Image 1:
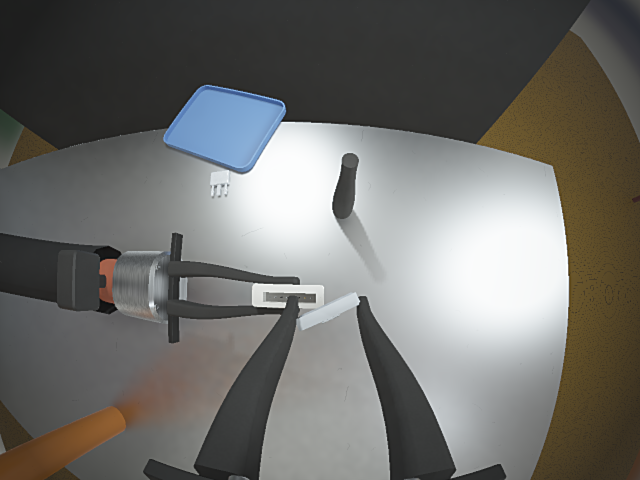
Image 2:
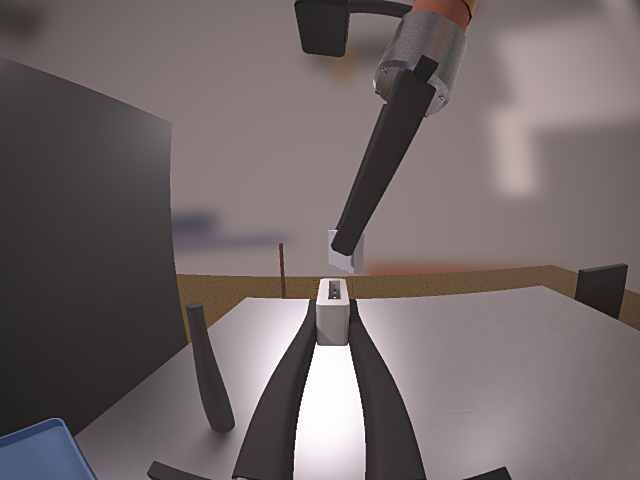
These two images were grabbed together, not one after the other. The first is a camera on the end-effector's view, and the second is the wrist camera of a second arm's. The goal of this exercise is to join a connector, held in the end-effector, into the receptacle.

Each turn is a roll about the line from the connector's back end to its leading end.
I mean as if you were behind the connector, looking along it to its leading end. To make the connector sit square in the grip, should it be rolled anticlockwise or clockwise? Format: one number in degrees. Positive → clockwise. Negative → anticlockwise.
25
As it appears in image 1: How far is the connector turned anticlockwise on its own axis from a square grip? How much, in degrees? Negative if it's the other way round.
25
